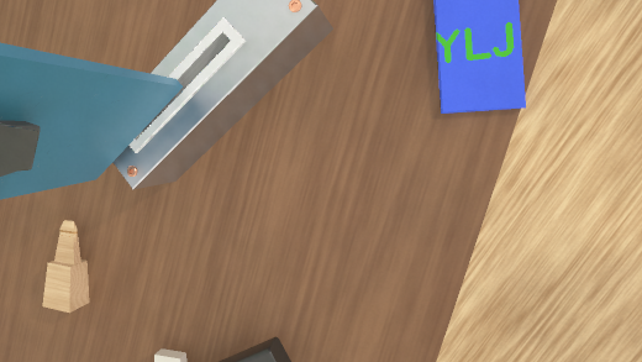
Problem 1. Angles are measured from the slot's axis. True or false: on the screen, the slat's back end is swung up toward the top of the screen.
False

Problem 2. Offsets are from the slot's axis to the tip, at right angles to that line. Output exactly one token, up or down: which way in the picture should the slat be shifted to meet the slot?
up

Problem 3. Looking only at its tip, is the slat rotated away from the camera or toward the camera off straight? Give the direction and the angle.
Away from the camera, 3°

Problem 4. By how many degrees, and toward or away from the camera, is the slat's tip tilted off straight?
3 degrees, away from the camera.

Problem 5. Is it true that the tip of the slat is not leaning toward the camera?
Yes

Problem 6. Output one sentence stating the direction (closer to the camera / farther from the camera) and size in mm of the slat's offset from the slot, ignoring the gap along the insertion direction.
The slat is 16.6 mm farther from the camera.

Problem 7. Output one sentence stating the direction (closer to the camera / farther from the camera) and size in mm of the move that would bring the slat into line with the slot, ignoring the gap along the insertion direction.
Move it 16.6 mm closer to the camera.
